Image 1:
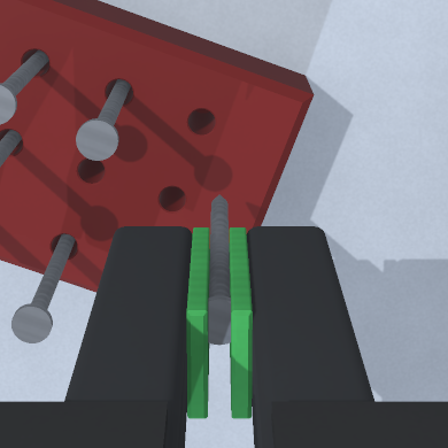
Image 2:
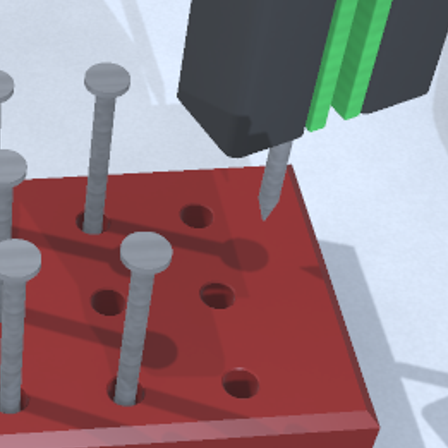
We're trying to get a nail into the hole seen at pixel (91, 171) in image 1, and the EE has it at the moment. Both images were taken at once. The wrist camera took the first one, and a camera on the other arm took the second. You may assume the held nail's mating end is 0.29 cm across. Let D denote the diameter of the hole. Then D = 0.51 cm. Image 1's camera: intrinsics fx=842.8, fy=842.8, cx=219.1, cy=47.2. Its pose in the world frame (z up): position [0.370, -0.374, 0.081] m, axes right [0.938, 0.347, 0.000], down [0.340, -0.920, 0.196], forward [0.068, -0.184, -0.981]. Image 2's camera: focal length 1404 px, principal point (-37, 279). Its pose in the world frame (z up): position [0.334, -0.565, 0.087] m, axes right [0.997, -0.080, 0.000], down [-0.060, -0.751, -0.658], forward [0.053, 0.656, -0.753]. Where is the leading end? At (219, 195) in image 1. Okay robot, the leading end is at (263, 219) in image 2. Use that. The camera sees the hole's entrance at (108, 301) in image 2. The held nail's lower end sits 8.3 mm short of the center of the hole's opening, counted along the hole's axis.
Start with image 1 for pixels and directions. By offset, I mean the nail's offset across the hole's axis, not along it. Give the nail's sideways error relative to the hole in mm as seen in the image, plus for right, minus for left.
+24.0 mm
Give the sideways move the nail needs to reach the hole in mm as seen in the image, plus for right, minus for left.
-24.0 mm
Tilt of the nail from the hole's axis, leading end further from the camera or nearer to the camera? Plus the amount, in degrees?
0°
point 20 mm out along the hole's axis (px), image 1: (73, 212)
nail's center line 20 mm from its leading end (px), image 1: (219, 243)
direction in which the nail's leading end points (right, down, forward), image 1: [0.00, -0.20, 0.98]
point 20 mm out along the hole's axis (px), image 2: (120, 206)
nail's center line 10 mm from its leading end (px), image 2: (275, 170)
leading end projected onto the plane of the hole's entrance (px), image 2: (254, 257)
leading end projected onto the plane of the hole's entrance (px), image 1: (219, 179)
